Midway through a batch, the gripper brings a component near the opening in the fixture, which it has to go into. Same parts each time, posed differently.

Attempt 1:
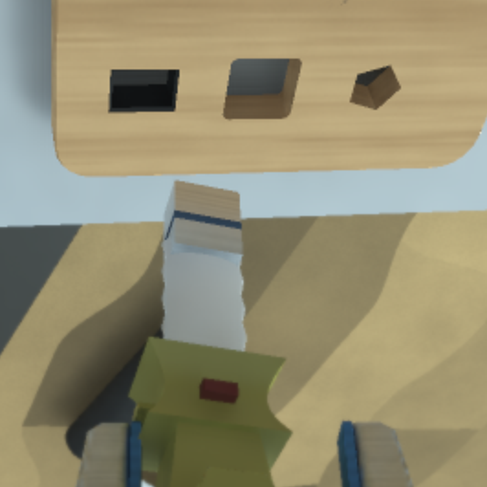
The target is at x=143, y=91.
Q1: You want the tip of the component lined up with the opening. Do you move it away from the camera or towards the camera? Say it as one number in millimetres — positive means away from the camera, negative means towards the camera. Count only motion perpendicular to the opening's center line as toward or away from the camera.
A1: 1.2
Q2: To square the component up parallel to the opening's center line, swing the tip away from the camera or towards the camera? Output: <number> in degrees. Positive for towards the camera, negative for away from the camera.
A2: 2
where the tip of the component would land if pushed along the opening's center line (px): x=172, y=78
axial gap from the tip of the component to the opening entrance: 29.2 mm

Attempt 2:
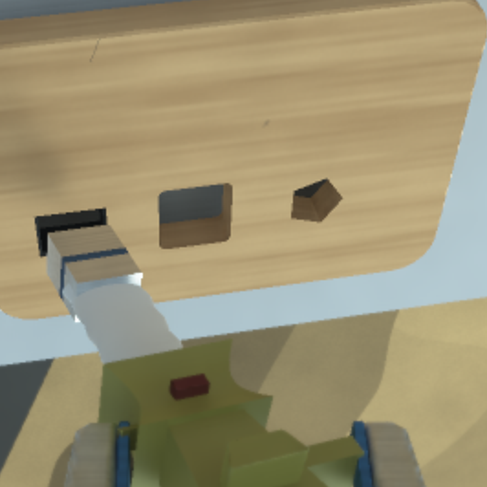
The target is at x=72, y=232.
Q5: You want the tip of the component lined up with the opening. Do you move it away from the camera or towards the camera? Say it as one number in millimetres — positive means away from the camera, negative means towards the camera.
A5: 4.9
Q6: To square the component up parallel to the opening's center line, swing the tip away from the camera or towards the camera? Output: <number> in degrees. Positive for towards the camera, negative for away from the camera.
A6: 3
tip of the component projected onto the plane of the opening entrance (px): x=69, y=208
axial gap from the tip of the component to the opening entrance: 9.0 mm

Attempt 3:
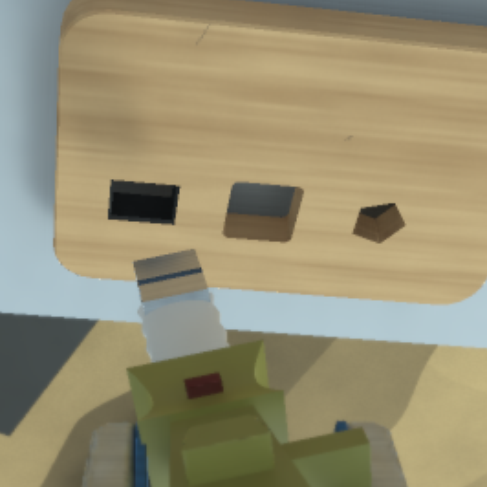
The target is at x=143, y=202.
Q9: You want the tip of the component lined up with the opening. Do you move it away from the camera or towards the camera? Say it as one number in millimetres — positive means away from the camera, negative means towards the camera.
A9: -0.9
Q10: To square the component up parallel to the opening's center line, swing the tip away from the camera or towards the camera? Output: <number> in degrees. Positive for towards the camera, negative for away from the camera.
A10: 15
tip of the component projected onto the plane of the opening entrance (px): x=166, y=207
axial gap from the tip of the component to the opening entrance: 15.8 mm

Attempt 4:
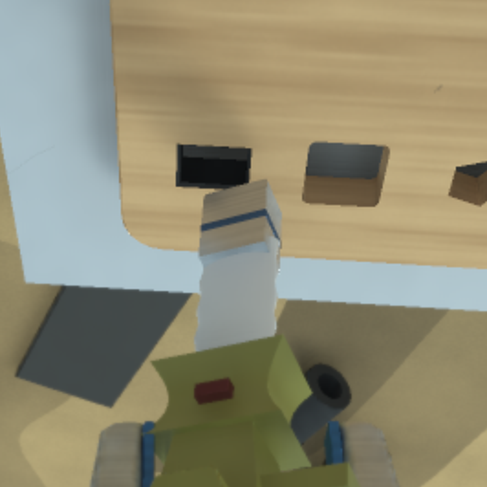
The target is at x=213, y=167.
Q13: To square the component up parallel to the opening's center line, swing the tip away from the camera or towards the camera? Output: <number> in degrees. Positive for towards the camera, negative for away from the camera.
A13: 0
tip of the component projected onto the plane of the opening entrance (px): x=245, y=169
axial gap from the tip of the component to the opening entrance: 7.2 mm

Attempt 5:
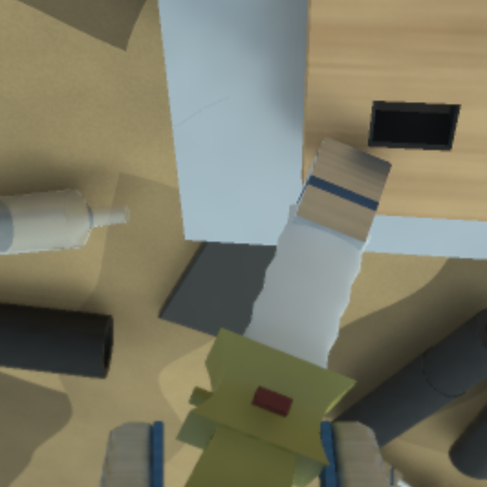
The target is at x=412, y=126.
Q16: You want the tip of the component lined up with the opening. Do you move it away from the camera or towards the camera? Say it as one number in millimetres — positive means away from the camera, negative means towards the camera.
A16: -4.7
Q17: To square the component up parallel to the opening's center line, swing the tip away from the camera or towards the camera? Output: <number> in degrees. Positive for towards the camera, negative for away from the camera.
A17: -7
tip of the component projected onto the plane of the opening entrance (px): x=352, y=150
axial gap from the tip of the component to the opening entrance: 2.2 mm

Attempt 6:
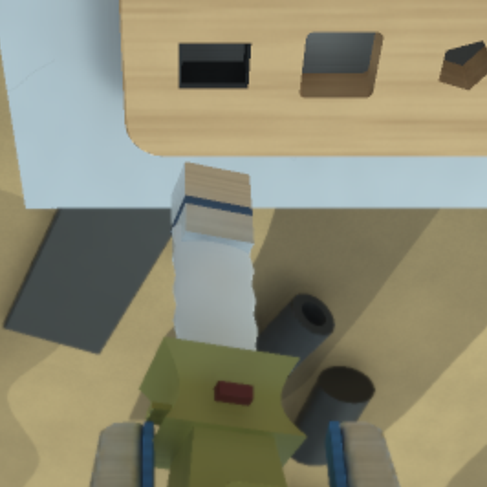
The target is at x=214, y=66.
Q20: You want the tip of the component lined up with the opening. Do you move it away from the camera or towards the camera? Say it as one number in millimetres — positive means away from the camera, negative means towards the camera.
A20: -1.1
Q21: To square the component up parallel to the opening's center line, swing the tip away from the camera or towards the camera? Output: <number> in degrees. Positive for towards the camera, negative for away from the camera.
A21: -5
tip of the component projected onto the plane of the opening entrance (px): x=206, y=72
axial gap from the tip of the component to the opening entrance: 26.0 mm

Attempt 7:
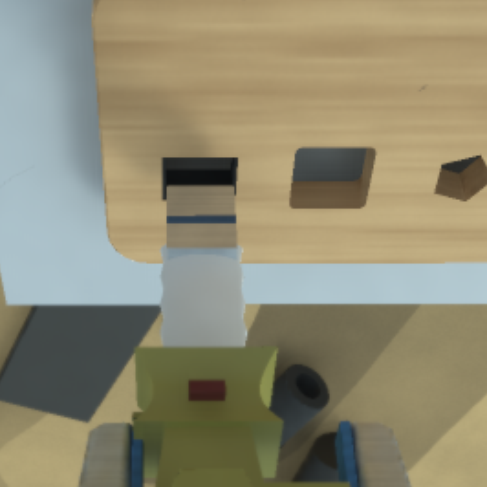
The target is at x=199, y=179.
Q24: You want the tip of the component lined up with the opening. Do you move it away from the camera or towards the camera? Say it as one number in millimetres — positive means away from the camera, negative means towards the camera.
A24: 0.0
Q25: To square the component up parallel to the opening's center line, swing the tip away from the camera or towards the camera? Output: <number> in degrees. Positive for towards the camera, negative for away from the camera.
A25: 0
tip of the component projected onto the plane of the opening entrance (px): x=199, y=179
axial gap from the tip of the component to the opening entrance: 5.1 mm

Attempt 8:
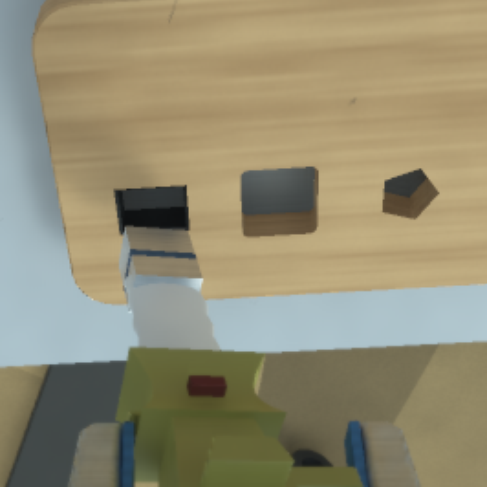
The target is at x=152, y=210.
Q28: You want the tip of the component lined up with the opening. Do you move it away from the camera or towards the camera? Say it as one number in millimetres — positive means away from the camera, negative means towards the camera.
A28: -1.6
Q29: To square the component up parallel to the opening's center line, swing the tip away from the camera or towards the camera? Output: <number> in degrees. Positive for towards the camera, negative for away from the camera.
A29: 1
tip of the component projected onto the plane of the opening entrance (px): x=153, y=219
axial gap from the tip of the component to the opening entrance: 7.5 mm
